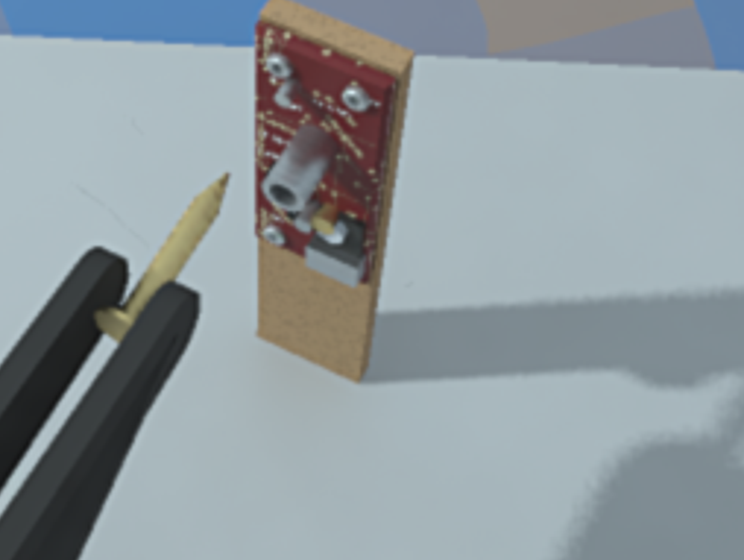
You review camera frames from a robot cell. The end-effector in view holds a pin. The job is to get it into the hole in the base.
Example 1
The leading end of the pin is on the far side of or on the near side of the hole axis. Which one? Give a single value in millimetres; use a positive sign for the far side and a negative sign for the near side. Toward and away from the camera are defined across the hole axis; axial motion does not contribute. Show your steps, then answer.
Tip at (228, 173), hole at (283, 195)
Gap along the axis ≈ 0.2 mm
Pushed straight in, it lands at (228, 172)
Its miss has a component of 11.3 px to the far side
Scale that way ≈ 2.96 px/mm
Offset = 11.3 / 2.96 = 3.8 mm
Answer: 3.8
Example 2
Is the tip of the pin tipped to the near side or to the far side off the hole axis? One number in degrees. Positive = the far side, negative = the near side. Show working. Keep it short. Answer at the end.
If it were straight, the pin would be seen about 60° from end-on
It's seen about 63° from end-on
Its tail end leans 63 - 60 = 3° to the far side, so its tip points to the near side
Answer: -3
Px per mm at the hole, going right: 5.8
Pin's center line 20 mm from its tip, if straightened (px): (171, 258)
